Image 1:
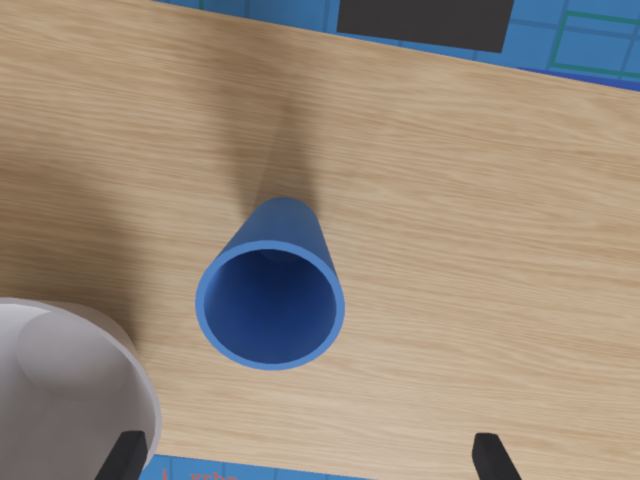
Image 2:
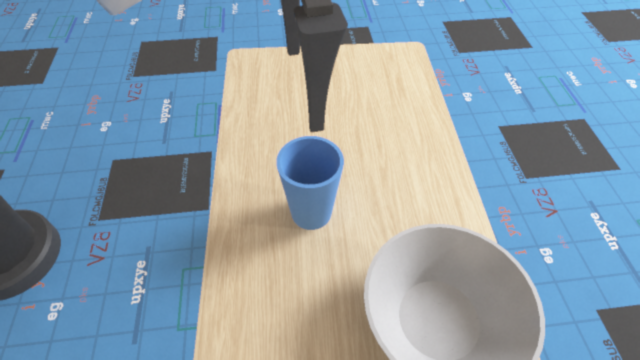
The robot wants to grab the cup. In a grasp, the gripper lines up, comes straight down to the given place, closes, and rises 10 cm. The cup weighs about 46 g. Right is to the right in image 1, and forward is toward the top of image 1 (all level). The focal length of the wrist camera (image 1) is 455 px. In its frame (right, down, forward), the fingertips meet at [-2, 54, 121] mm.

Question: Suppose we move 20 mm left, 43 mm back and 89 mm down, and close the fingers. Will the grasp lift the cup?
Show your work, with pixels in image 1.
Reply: Open fingertips: [180, 364] and [361, 366]
Their height above the table: 66 mm
Way in: clear.
Between the pads: nothing. They close 8 mm to the side of it.
Answer: No.
